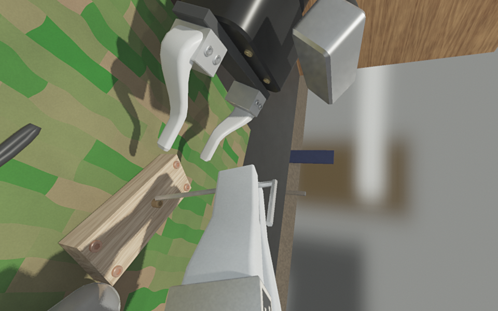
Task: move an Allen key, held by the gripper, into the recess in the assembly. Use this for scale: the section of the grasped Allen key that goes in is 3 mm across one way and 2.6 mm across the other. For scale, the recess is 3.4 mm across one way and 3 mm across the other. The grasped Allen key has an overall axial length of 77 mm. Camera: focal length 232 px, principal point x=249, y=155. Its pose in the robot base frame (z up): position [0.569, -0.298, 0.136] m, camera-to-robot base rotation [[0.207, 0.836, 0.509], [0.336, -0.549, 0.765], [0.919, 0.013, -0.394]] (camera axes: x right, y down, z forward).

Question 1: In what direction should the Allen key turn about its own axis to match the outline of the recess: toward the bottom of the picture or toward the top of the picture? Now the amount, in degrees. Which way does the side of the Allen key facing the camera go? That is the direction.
Unclear from this view: probably between 41° up and 27° down. A closer look or another angle would help.

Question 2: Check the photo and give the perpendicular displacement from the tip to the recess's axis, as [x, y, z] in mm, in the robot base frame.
[5.3, 1.1, 0.0]

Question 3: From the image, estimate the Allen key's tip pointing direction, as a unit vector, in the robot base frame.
[0.10, -0.17, -0.98]

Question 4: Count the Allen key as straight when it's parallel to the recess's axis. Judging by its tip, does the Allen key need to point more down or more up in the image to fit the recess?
up

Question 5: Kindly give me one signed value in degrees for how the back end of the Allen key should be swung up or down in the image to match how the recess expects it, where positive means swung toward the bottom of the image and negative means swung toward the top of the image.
+11°

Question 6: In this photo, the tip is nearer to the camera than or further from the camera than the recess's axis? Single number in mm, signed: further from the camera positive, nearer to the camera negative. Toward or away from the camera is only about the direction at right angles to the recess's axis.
-4.7

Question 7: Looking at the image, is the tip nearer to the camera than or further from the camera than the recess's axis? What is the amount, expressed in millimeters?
nearer, 4.7 mm

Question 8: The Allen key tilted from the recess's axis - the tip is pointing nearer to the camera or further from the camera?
nearer

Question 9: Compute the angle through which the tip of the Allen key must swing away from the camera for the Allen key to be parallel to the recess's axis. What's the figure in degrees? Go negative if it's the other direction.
2
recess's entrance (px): x=160, y=203
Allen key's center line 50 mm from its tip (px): x=229, y=189
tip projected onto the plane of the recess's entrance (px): x=155, y=198
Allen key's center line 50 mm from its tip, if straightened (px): x=227, y=206
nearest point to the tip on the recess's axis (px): x=160, y=203
